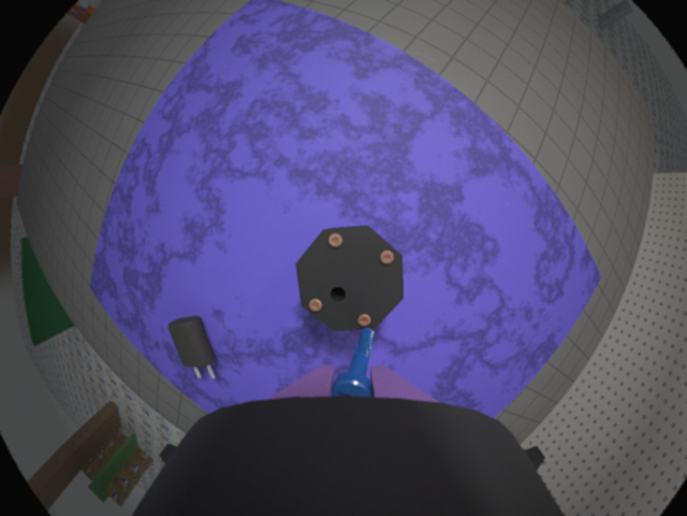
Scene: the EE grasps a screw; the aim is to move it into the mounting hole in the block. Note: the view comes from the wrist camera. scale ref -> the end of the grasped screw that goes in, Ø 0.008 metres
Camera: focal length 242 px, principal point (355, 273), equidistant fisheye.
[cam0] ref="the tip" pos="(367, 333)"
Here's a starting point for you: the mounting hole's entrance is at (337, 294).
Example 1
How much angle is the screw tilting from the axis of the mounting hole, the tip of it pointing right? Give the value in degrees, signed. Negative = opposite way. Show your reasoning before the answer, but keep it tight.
Tip at (367, 333)
50 mm back along its center line: (352, 389)
If it were straight, that would be at (373, 389)
The difference has a component of 20.5 px left
At about 2.63 px/mm, that's 20.5 / 2.63 = 7.8 mm
Its tail end leans asin(7.8 / 50) = 9° that way, so its tip points right
So: 9
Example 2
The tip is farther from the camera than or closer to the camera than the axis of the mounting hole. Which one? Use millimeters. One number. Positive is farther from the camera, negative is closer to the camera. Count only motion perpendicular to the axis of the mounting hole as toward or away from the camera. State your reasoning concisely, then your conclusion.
Tip at (367, 333), mounting hole at (337, 294)
Gap along the axis ≈ 1.6 mm
Pushed straight in, it lands at (367, 332)
Its miss has a component of 37.5 px farther from the camera
Scale that way ≈ 1.68 px/mm
Offset = 37.5 / 1.68 = 22.3 mm
So: 22.3
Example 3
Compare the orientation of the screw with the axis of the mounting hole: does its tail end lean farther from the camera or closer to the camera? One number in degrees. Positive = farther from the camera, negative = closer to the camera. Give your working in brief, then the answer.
If it were straight, the screw would be seen about 26° from end-on
It's seen about 27° from end-on
Its tail end leans 27 - 26 = 1° farther from the camera, so its tip points closer to the camera
So: 1
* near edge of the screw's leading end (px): (367, 327)
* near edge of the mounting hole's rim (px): (337, 286)
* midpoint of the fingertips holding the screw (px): (352, 369)
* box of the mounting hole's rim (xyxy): [330, 286, 345, 301]
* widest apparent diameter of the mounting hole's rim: 16 px
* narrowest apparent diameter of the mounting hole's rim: 15 px
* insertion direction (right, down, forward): [0.00, -0.20, 0.98]
